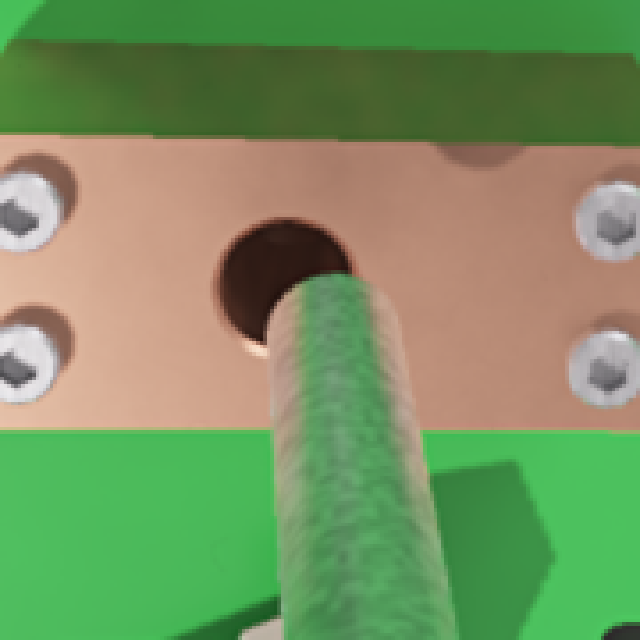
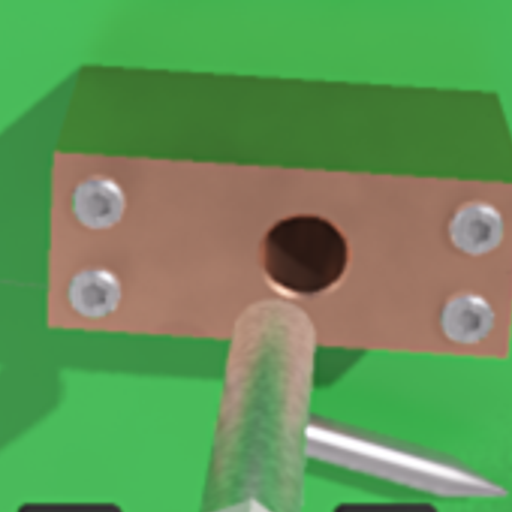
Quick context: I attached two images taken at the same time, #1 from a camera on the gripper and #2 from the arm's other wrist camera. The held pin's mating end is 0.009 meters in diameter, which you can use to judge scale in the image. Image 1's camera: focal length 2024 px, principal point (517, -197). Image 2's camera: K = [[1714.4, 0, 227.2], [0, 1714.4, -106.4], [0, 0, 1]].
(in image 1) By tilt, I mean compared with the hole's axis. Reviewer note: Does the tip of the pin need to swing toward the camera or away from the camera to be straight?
The tip needs to swing 5° away from the camera.
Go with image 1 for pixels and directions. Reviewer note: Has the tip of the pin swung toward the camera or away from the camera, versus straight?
The tip has swung 5° toward the camera.
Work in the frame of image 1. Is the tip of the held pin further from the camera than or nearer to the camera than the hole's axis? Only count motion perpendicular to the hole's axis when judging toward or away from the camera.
Nearer
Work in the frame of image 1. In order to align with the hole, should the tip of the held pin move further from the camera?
Yes
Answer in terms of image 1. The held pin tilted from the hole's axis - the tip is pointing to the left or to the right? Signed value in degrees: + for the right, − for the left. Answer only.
-3
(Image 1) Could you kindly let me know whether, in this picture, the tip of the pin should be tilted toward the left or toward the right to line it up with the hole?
The tip should be tilted toward the right.
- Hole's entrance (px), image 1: (286, 288)
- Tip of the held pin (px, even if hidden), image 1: (333, 331)
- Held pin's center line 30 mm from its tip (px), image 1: (364, 592)
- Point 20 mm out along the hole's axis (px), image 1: (280, 399)
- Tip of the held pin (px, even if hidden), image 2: (274, 335)
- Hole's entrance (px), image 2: (304, 256)
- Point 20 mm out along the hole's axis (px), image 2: (307, 344)
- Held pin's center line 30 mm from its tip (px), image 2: (255, 470)
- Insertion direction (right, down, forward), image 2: [0.03, -0.26, 0.96]
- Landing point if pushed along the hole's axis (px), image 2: (274, 273)
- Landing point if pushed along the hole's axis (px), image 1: (332, 258)
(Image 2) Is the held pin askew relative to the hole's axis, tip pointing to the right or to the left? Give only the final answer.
Right
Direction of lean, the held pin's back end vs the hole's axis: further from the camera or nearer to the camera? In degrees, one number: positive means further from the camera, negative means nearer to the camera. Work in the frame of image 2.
-6
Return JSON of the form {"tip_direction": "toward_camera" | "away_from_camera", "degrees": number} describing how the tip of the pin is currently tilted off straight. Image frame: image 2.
{"tip_direction": "away_from_camera", "degrees": 6}
